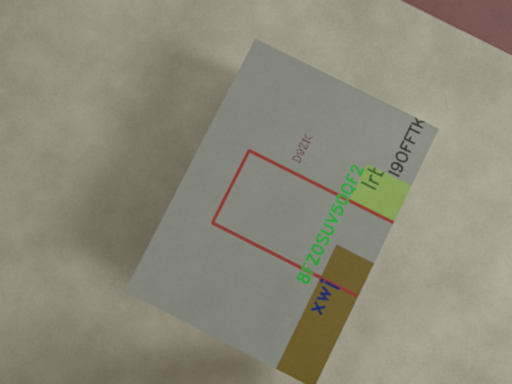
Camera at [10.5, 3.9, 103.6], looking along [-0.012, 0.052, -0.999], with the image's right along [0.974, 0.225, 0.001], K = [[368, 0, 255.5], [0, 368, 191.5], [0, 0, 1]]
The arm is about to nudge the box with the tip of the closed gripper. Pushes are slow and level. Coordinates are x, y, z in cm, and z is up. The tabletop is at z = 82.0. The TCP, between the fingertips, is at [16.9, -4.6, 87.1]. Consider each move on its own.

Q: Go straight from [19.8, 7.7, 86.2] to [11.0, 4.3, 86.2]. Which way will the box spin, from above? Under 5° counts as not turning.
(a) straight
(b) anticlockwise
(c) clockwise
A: b

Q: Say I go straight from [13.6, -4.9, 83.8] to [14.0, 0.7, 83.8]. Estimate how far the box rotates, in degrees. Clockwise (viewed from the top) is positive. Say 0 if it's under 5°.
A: -16
